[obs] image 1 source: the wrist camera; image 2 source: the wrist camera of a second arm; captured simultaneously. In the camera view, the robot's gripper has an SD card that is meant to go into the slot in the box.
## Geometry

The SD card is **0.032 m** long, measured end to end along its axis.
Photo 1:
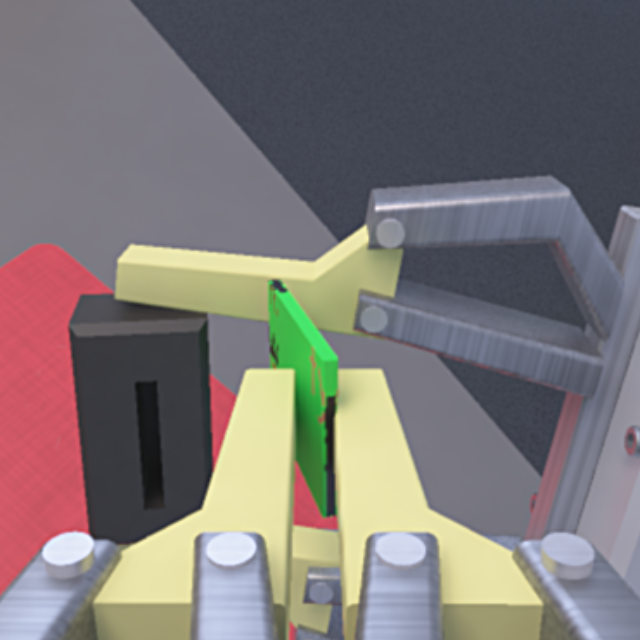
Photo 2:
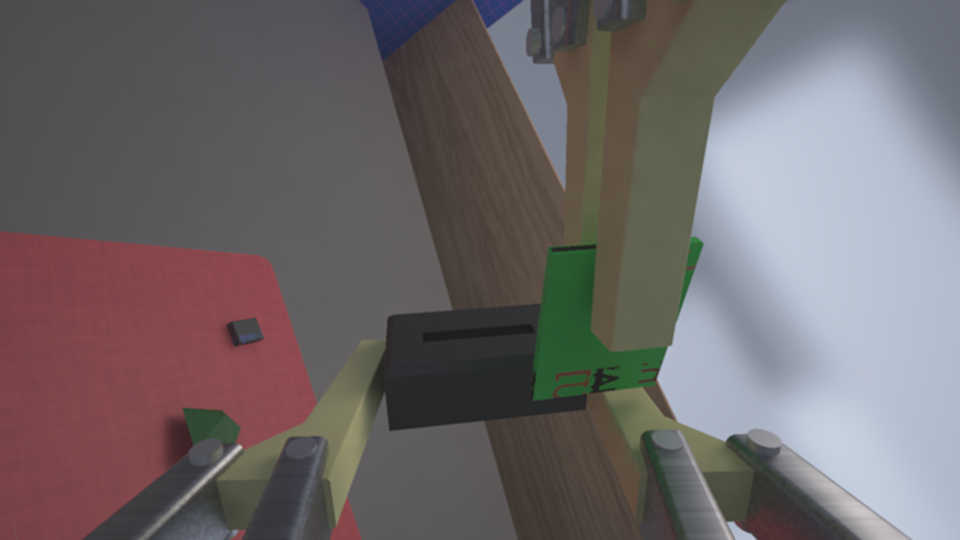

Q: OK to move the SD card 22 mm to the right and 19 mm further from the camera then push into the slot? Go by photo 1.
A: Not yet. That move goes the wrong way. Tilt the SD card's back end 7.7 deg to the left, pivoting on its leading end. Shift the SD card 22 mm to the left and 19 mm further from the camera. Then slide it straight in.
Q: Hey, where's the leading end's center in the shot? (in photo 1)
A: [275, 345]
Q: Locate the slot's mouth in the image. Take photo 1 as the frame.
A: [150, 447]
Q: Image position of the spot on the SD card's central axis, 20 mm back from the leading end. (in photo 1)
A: [306, 399]
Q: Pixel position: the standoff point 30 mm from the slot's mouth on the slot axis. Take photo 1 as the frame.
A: [137, 562]
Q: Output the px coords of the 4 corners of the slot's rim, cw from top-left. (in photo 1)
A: [134, 381], [157, 380], [165, 508], [143, 510]
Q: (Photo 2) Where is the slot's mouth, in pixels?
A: [479, 332]
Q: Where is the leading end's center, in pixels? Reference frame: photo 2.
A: [592, 389]
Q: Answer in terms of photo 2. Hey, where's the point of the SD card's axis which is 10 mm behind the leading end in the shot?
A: [602, 351]
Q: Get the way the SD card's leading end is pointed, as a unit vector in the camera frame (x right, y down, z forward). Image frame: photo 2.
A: [-0.02, 0.83, 0.55]
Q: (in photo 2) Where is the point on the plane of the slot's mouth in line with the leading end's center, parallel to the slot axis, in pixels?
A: [592, 390]
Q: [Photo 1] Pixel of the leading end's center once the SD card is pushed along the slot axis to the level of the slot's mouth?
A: [275, 344]
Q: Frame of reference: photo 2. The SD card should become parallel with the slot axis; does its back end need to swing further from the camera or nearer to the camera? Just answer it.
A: Further
